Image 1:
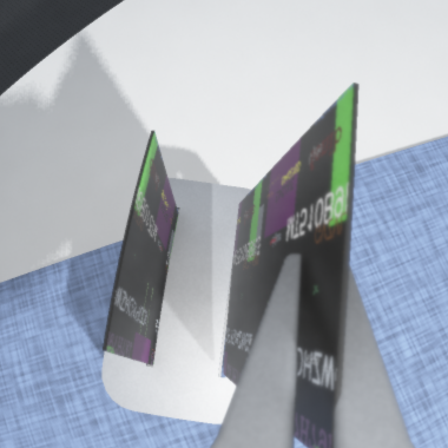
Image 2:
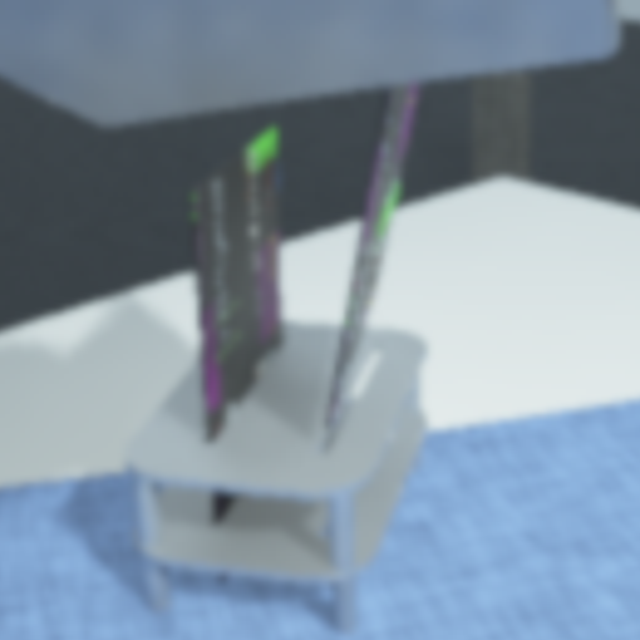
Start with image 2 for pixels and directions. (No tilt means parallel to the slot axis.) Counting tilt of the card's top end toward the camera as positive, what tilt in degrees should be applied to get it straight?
-12°
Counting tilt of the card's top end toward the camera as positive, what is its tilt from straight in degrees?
12°
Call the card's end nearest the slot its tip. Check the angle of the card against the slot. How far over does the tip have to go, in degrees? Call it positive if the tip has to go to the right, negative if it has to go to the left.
+10°
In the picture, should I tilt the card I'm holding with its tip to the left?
No
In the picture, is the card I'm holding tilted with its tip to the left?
Yes
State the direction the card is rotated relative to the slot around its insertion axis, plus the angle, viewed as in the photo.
counterclockwise, 3°
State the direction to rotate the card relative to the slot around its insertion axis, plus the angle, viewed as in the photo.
clockwise, 3°
